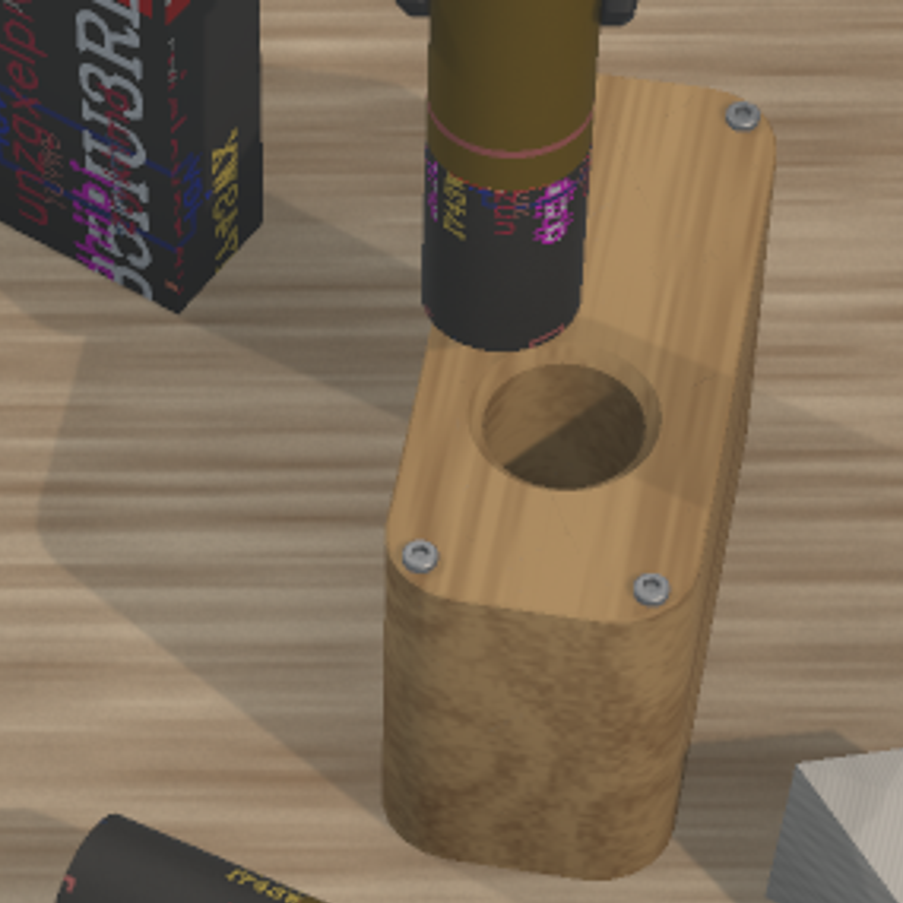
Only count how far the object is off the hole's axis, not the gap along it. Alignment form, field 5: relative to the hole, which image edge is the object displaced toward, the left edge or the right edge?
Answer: Left edge

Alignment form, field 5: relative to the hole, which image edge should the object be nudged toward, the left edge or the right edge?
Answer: Right edge

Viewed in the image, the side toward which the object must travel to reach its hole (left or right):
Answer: Right

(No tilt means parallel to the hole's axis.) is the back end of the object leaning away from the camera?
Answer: yes

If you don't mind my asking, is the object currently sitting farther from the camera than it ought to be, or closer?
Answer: farther
